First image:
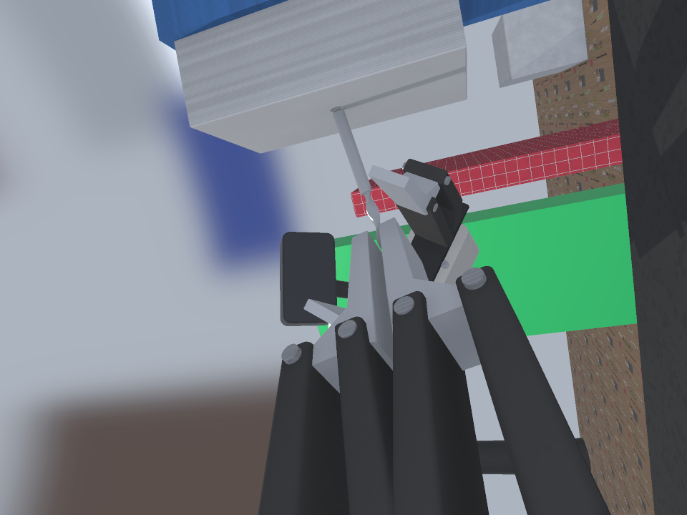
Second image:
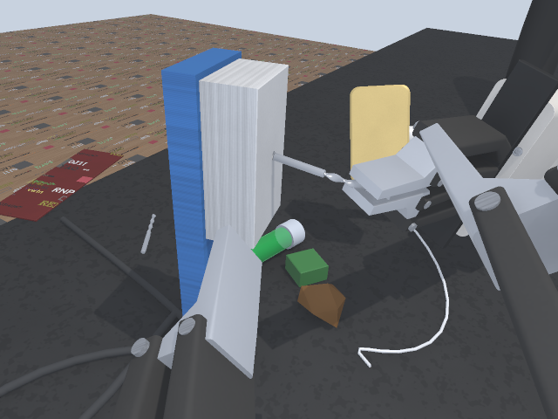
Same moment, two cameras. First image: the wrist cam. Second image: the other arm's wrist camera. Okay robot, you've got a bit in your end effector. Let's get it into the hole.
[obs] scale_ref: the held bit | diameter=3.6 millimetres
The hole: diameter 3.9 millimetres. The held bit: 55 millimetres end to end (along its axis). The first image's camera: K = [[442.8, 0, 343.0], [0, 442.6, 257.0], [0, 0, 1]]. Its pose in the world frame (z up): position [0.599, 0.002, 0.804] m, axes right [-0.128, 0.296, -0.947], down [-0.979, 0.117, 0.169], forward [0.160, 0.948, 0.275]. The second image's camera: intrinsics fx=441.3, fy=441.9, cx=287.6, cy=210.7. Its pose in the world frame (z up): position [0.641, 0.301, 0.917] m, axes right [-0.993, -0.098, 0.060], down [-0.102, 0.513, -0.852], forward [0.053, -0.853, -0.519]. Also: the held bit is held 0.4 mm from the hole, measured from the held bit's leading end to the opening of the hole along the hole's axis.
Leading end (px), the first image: [337, 111]
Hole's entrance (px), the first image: [337, 109]
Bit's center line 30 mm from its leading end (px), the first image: [372, 210]
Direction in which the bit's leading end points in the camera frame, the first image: [-0.33, -0.94, -0.02]
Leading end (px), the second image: [273, 156]
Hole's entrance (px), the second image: [273, 155]
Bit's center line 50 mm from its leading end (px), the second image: [378, 192]
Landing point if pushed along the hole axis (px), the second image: [273, 156]
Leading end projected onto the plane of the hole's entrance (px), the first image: [337, 110]
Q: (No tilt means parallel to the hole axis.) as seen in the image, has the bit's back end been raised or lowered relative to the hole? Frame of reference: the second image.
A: it's been lowered.
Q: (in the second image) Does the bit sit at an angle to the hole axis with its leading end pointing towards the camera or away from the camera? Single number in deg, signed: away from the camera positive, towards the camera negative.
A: -1
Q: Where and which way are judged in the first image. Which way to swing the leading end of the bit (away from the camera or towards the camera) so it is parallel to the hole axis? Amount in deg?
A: Away, 1 degree
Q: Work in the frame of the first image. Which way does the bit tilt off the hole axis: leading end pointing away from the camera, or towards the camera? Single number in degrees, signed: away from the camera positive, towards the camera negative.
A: -1
